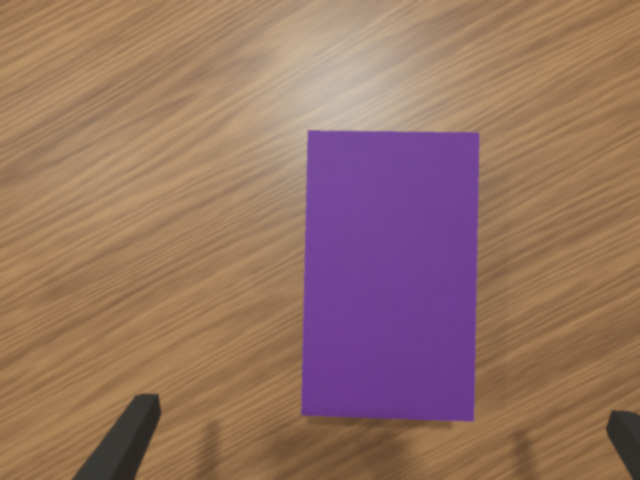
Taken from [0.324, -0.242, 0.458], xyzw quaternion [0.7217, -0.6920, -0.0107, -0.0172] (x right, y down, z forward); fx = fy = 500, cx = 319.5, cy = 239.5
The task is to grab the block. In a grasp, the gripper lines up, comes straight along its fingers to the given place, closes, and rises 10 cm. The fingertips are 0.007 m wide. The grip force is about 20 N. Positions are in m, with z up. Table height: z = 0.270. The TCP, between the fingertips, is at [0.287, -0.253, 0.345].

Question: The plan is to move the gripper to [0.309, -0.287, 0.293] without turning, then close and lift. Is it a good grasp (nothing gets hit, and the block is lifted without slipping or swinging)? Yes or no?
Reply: No
